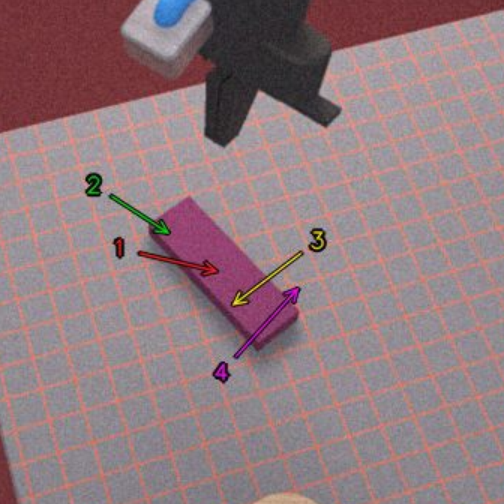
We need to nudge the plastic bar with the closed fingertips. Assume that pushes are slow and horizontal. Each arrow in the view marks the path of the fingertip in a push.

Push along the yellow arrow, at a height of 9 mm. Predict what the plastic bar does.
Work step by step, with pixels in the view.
The push goes from (301, 253) to (233, 304).
In the view, it goes mostly left.
The center of mass is at (222, 271).
The push's line passes below the center of mass.
Pushing left, below the center of mass, turns it clockwise.
Answer: It slides, and turns clockwise by about 30° (seen from above).
